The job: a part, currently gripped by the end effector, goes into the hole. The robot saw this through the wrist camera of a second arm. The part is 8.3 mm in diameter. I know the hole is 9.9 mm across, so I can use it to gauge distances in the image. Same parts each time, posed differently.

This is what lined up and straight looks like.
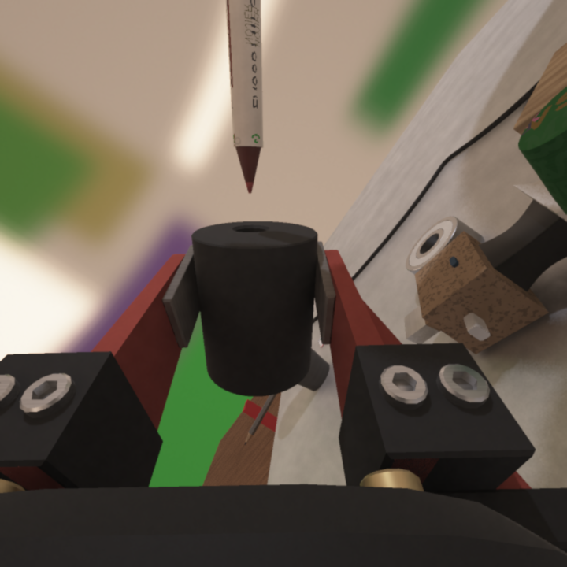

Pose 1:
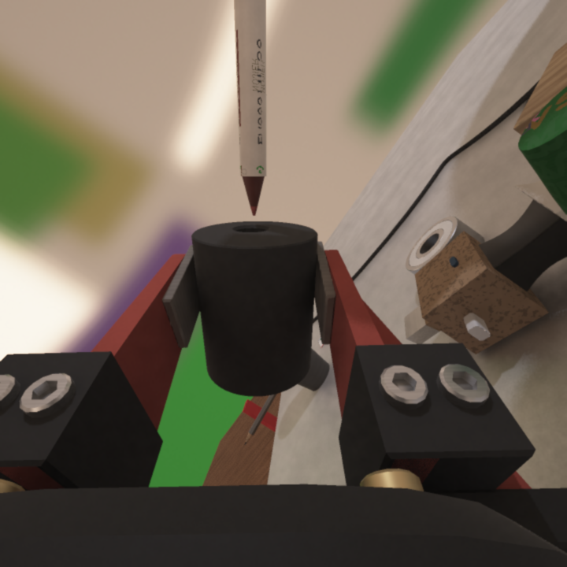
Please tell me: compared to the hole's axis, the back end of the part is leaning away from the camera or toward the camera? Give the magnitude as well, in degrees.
0°
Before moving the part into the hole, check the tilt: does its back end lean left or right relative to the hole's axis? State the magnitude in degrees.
1° right
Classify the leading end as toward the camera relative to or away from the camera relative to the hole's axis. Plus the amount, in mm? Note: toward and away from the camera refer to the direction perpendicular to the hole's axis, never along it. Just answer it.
8 mm away

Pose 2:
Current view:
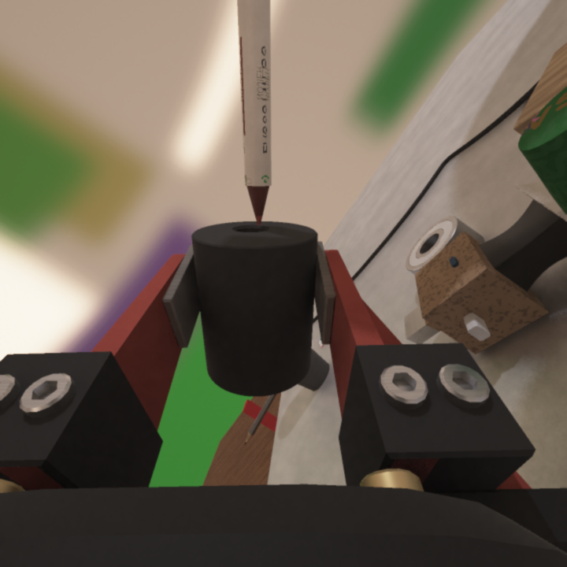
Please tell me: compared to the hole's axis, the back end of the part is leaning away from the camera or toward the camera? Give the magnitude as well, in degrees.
0°
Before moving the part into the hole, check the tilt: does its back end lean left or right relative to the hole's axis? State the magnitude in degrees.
0°
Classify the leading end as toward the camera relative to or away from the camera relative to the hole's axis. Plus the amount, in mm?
4 mm away

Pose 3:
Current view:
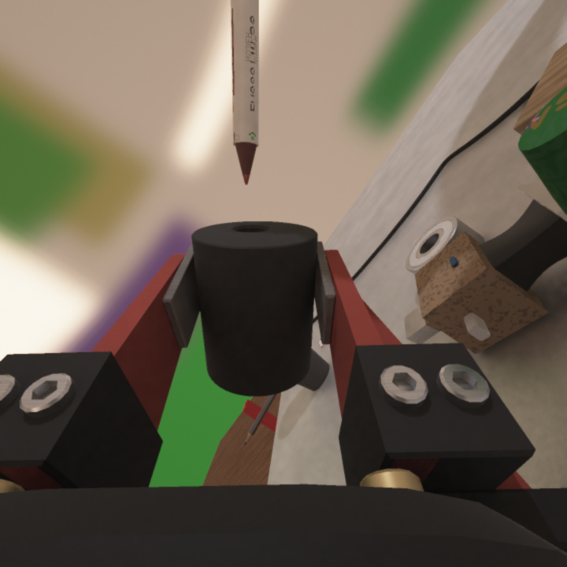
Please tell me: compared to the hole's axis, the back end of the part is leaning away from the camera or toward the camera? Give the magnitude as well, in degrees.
8° away
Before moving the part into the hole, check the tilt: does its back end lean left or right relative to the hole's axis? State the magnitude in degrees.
2° right
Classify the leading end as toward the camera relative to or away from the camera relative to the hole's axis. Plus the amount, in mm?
13 mm away

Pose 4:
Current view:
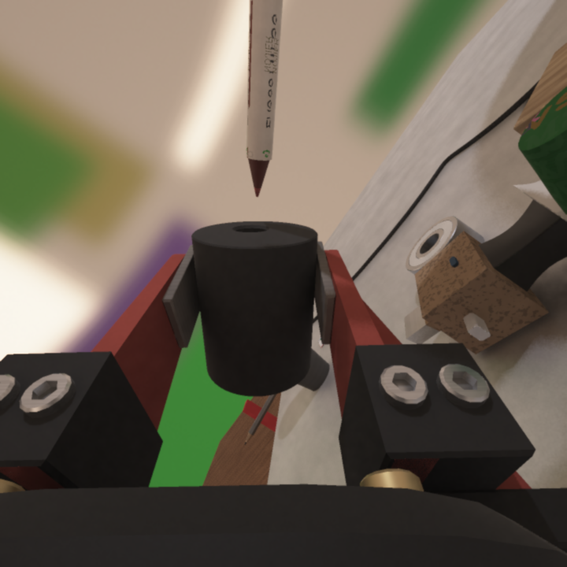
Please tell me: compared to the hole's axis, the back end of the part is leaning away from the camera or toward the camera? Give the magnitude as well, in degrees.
11° toward
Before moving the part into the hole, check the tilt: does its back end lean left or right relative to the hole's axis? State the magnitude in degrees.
4° right
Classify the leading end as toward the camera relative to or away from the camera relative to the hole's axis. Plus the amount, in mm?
13 mm away

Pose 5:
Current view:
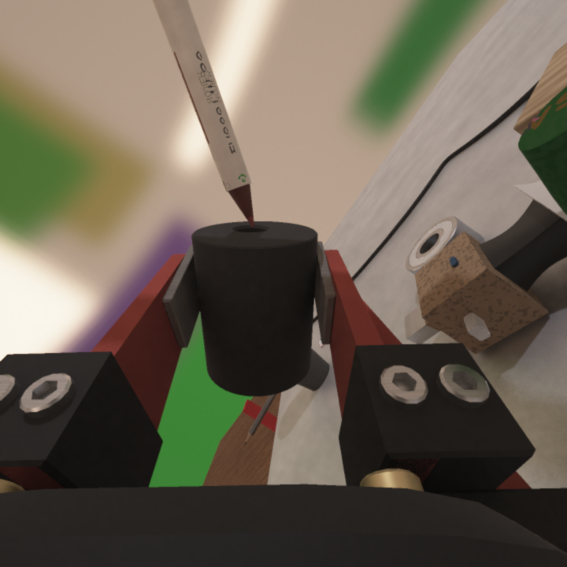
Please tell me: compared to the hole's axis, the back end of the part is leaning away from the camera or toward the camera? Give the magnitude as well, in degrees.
4° away
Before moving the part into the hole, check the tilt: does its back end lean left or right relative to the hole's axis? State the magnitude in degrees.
19° left
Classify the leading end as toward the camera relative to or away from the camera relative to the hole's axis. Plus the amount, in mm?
2 mm away

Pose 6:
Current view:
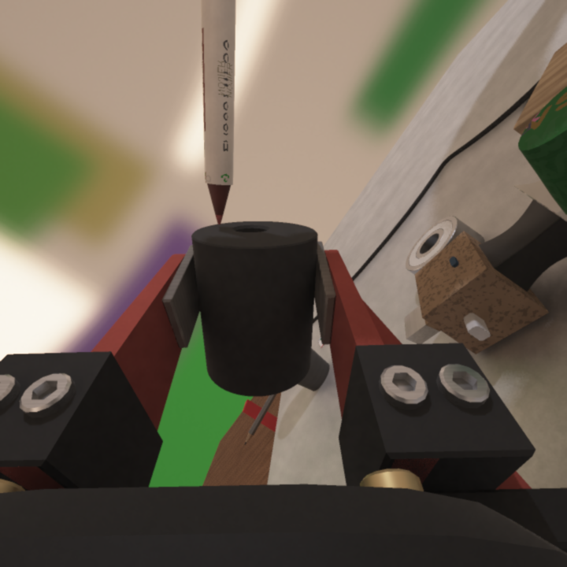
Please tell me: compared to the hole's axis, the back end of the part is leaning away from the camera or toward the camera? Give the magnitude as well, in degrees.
2° toward
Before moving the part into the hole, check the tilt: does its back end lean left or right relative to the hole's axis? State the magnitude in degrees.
4° right
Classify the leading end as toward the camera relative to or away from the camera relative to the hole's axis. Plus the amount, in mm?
4 mm away

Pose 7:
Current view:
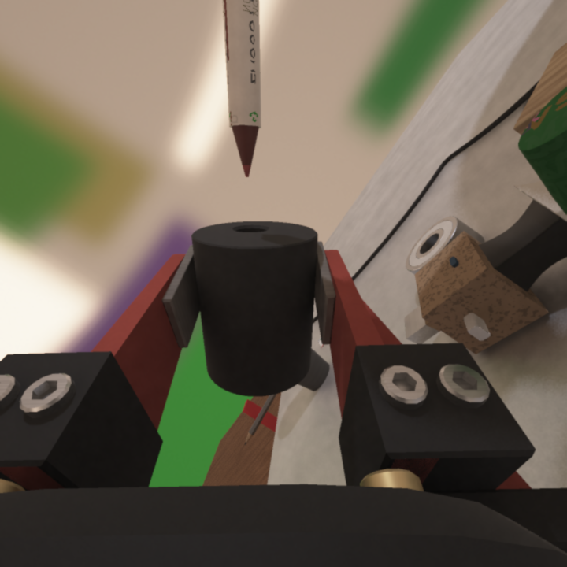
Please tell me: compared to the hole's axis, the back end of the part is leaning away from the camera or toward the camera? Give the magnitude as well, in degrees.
0°
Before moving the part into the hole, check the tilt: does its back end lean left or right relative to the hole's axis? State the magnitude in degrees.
0°
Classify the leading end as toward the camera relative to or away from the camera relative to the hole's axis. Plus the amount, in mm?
3 mm toward
